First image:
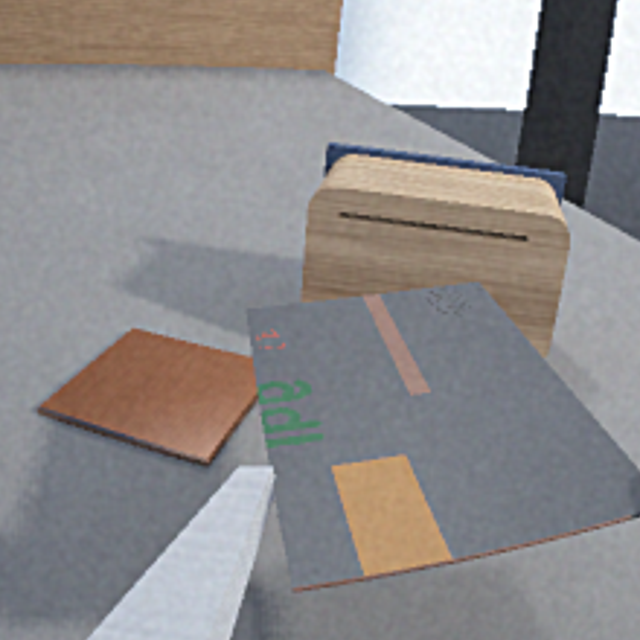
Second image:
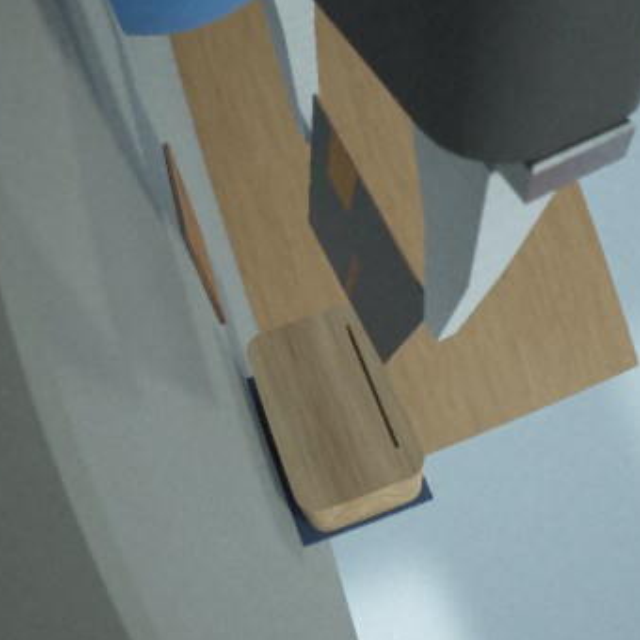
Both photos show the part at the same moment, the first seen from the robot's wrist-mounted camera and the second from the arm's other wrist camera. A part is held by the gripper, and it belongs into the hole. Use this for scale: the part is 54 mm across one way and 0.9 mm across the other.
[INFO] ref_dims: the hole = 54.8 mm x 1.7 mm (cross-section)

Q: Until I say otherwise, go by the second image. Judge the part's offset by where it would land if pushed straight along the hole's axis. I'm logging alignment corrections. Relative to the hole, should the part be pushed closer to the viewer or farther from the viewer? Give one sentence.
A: It should be pushed closer to the viewer.
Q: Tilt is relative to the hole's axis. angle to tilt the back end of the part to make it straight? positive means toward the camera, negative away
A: -17.2°
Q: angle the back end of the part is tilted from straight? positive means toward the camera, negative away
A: +17.2°
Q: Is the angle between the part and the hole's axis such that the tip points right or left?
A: left
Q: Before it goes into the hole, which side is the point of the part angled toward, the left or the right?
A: It's angled toward the left.
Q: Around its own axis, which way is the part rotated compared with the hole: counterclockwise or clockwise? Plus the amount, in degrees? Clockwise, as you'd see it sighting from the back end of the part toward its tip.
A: counterclockwise, 7.8°
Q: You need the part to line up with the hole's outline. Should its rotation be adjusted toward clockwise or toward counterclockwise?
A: It should be adjusted toward clockwise.
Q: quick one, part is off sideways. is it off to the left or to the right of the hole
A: to the left
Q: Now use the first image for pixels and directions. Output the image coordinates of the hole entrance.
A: (433, 227)
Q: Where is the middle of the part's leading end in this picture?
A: (364, 297)
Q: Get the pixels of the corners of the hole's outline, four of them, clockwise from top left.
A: (341, 212), (526, 236), (525, 241), (340, 217)
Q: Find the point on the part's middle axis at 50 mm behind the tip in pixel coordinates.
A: (422, 414)
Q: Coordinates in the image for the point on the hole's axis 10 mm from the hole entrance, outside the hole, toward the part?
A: (431, 238)
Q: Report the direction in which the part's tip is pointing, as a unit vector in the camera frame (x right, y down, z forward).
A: [-0.31, -0.29, 0.90]
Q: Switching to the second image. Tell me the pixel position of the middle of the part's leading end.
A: (345, 291)
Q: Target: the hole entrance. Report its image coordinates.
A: (371, 384)
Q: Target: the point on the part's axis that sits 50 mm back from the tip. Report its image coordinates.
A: (357, 246)
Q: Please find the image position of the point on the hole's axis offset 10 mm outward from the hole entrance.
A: (370, 373)
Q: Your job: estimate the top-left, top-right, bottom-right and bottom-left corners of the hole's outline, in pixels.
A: (345, 326), (349, 325), (399, 445), (394, 447)
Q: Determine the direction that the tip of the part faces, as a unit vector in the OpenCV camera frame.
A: [-0.13, 0.27, 0.95]
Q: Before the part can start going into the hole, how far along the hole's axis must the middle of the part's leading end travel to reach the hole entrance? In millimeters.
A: 50 mm
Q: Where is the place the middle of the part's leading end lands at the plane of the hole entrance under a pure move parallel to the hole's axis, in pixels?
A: (354, 355)
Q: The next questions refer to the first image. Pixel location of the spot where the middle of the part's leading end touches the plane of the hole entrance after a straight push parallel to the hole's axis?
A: (386, 226)
